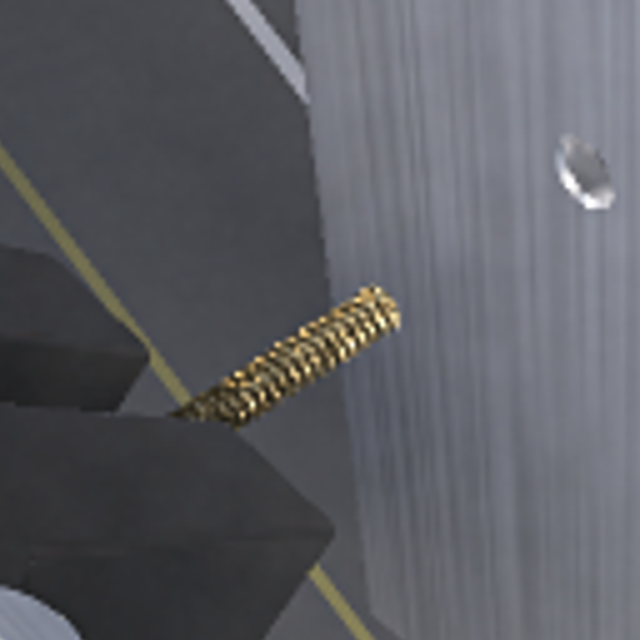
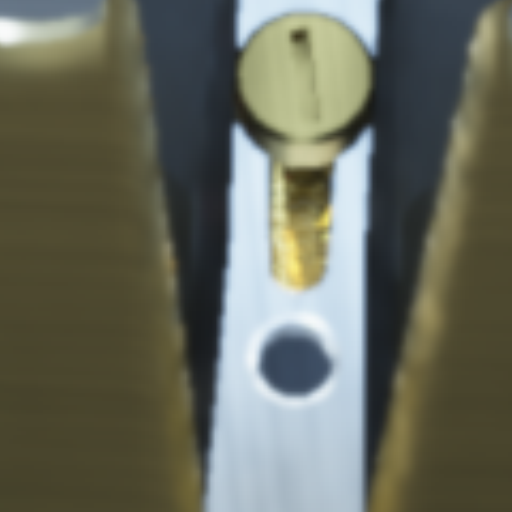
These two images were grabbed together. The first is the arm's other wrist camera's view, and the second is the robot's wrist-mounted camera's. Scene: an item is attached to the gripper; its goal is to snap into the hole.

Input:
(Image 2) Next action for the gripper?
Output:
It's lined up and straight, so guide it straight in.
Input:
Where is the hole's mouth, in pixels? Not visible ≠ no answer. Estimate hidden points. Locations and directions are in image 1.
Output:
(583, 172)
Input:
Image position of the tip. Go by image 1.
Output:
(385, 306)
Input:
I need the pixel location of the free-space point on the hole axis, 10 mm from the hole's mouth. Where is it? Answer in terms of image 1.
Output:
(461, 251)
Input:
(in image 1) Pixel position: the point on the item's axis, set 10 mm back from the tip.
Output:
(250, 392)
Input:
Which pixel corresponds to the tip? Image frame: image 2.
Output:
(298, 264)
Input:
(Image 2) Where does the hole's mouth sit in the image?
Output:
(295, 358)
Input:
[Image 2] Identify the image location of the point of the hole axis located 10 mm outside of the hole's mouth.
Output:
(297, 307)
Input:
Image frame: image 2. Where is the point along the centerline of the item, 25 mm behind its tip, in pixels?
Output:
(304, 89)
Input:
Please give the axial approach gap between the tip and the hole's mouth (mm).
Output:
15.9 mm
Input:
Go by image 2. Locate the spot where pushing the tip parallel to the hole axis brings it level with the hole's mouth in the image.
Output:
(294, 350)
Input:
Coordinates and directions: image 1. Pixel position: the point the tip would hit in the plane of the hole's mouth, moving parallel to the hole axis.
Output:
(583, 178)
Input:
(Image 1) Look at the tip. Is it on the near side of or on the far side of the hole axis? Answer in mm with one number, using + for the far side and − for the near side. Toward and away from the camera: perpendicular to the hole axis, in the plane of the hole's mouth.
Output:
0.3
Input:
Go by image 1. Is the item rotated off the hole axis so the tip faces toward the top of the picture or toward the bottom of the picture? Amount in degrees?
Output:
0°
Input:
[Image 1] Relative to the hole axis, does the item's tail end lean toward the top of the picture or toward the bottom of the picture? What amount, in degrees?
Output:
0°
